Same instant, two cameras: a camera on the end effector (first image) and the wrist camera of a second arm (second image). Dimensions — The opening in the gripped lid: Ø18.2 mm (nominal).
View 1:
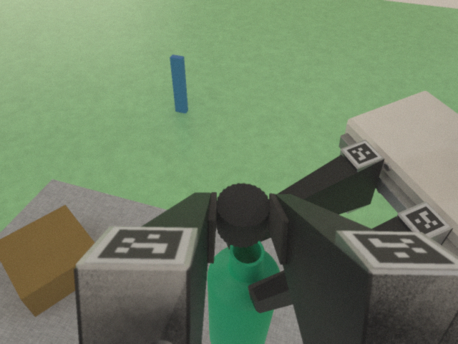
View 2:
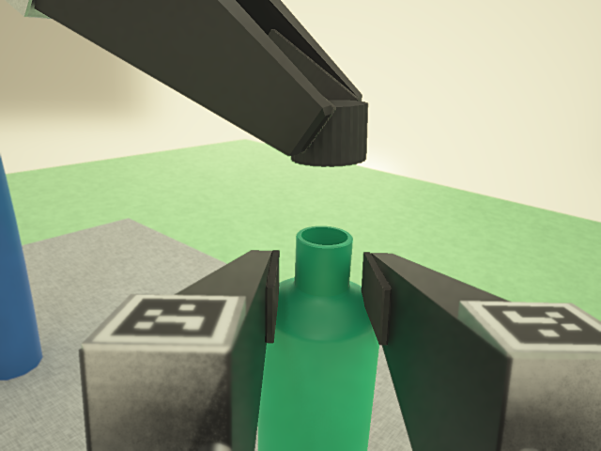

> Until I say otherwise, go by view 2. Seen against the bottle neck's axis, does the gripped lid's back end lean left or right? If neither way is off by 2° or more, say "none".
left
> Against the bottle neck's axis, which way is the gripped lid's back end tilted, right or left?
left
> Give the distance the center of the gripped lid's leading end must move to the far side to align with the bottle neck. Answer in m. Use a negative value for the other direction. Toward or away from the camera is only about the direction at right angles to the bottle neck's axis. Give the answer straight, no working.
-0.0043
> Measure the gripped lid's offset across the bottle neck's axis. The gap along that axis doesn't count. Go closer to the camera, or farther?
Closer.
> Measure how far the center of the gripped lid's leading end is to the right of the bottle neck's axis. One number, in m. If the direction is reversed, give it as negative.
-0.0001
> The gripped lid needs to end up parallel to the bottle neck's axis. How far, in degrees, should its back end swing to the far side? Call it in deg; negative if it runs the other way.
-1
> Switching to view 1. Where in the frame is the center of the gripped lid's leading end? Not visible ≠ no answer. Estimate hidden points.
(241, 225)
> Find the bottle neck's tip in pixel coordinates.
(247, 250)
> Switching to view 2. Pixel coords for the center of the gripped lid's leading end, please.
(328, 158)
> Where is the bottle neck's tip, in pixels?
(324, 235)
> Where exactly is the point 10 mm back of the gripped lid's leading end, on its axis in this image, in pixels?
(328, 124)
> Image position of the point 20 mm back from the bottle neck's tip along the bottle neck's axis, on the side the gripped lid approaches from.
(328, 172)
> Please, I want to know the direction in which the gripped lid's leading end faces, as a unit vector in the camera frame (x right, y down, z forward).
[0.02, 0.94, 0.34]
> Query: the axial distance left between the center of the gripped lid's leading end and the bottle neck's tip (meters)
0.0230
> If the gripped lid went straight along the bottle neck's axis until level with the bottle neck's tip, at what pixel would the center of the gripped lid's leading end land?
(324, 230)
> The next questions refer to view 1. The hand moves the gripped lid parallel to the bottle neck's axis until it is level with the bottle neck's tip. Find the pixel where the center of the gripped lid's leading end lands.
(238, 252)
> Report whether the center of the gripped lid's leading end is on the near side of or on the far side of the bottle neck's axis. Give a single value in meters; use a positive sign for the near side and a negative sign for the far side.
0.0019
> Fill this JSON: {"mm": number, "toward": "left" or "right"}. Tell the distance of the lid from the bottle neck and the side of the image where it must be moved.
{"mm": 3.9, "toward": "right"}
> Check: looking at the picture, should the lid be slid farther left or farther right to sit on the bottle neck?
Farther right
